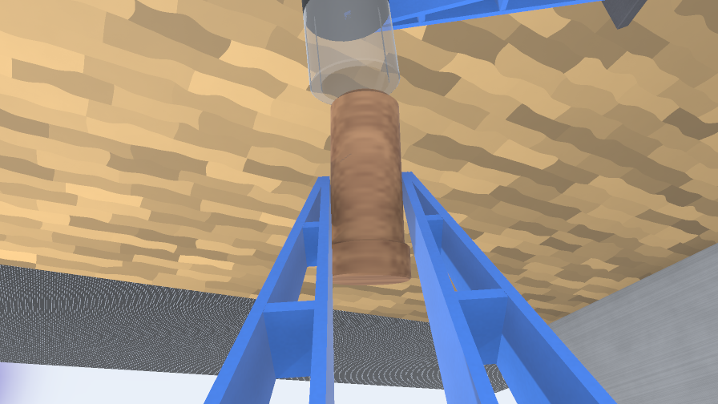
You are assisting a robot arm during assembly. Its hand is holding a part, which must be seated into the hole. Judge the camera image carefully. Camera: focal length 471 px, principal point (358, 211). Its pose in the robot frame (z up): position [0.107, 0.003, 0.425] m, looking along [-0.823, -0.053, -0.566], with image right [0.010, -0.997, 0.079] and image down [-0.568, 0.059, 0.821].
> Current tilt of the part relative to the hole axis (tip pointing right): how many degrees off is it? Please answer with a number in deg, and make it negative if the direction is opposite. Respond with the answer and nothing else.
+5.4
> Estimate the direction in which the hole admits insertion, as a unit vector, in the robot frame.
[0.34, 0.04, -0.94]
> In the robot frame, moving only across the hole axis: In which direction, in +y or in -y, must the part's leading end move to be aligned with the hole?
+y
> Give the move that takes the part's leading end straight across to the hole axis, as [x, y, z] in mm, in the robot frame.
[1.4, 2.4, 0.6]
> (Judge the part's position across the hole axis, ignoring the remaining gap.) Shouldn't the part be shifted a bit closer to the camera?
Yes
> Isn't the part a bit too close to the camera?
No
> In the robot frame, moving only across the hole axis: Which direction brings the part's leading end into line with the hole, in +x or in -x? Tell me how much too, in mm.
+x, 1 mm
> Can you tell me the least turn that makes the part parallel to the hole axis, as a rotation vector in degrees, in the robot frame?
[5, 0, 2]
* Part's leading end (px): (364, 103)
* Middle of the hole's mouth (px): (355, 85)
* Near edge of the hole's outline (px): (352, 66)
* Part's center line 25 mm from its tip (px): (366, 179)
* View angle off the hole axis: 60.3 degrees
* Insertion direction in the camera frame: [-0.11, -0.96, 0.25]
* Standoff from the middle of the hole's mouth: 6 mm
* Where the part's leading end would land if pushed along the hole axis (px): (362, 87)
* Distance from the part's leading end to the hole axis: 3 mm
